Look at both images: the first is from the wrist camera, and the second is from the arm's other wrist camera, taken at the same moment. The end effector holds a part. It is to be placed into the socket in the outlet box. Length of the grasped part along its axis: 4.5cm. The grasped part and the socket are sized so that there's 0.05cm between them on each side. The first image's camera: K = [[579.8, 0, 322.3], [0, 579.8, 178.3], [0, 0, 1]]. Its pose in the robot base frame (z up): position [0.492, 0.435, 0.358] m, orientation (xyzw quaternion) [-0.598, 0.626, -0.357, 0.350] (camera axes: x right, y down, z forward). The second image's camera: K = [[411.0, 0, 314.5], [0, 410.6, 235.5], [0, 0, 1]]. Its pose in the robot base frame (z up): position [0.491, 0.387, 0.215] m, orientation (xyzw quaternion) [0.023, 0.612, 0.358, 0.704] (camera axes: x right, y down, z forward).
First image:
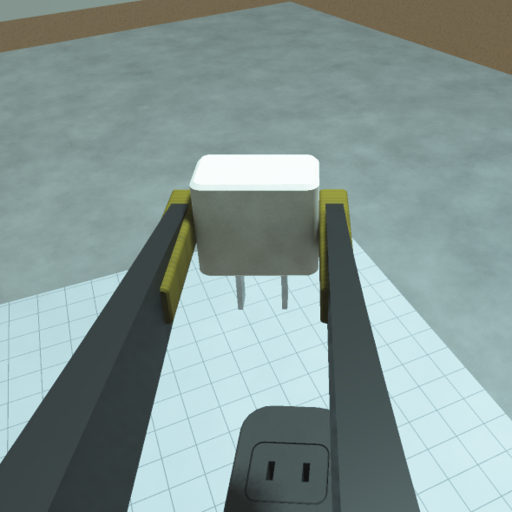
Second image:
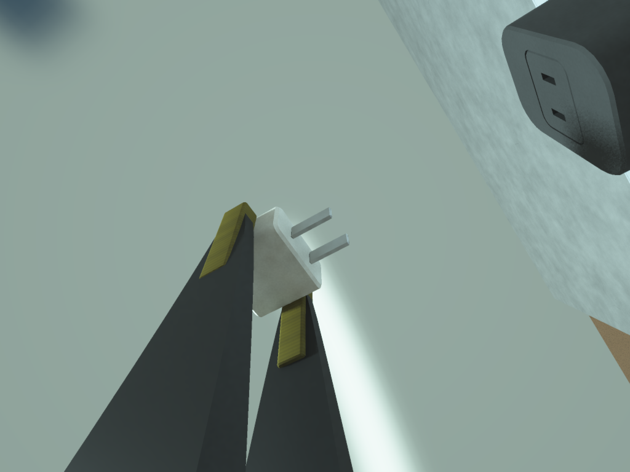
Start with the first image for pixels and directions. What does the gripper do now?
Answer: Roll the part 4 deg clockwise, as seen from its tail end. Shift the part 3.8 mm right and 2.4 mm towards the camera. Then guide it straight in.
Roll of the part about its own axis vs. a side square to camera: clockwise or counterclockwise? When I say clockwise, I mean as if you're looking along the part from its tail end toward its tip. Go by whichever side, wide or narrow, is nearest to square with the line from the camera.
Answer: clockwise
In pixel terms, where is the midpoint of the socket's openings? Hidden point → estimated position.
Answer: [288, 471]
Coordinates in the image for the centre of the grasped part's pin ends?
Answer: [263, 303]
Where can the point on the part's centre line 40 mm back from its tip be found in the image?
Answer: [257, 185]
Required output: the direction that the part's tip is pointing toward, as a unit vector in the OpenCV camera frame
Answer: [-0.01, 0.87, 0.50]
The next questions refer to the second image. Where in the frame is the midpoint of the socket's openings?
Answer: [553, 97]
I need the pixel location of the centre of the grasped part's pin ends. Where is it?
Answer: [339, 225]
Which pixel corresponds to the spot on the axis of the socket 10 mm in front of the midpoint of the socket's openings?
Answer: [521, 115]
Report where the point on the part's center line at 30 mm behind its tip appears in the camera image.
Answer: [270, 262]
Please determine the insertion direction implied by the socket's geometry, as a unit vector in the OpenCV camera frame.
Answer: [0.85, -0.47, -0.25]
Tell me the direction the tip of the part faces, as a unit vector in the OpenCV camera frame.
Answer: [0.86, -0.45, -0.24]
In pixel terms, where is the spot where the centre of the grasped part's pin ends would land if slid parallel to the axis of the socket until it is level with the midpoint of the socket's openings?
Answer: [553, 107]
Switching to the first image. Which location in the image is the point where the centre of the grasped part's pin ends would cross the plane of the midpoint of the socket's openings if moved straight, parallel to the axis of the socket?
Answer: [277, 466]
